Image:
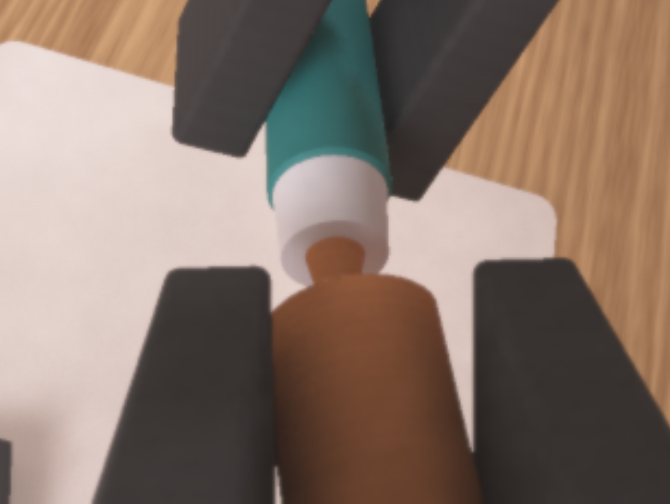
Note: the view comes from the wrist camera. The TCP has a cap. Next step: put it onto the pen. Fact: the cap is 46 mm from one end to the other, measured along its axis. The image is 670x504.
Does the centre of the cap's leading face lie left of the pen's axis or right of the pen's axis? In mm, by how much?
right, 1 mm
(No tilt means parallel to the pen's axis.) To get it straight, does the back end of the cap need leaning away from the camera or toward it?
Toward the camera
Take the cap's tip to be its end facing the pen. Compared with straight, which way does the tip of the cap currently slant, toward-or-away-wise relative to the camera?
Toward the camera
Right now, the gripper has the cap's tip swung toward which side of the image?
Left
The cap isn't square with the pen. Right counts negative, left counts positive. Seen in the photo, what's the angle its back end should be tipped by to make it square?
4.2°
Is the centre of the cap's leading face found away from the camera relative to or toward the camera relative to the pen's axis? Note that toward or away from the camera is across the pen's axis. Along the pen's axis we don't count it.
toward
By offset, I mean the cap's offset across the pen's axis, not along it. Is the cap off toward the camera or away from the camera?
toward the camera
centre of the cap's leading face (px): (350, 320)
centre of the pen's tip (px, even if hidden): (338, 301)
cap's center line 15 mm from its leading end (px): (377, 480)
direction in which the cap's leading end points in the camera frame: [-0.16, -0.69, 0.71]
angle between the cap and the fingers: 36.9°
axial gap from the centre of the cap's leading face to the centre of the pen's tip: 5 mm
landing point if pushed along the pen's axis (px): (346, 276)
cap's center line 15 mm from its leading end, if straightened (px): (364, 473)
